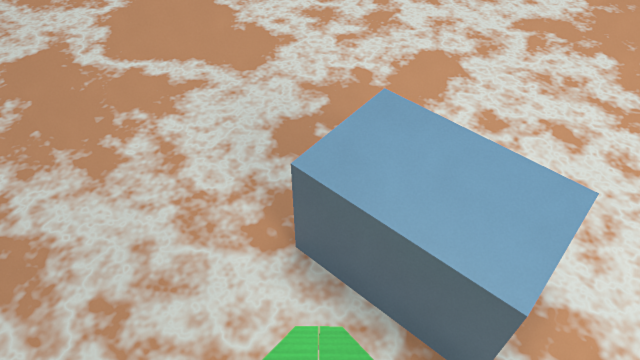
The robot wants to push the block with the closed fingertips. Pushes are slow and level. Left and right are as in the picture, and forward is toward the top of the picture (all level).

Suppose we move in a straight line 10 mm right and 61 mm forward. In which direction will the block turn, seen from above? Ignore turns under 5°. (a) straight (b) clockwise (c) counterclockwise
b

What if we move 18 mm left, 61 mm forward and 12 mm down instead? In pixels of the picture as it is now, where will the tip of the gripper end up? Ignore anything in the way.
[267, 195]

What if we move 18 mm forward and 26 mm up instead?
[319, 232]

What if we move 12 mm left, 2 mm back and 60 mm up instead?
[235, 217]

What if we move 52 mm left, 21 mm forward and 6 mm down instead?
[137, 289]

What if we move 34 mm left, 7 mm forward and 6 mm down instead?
[190, 339]
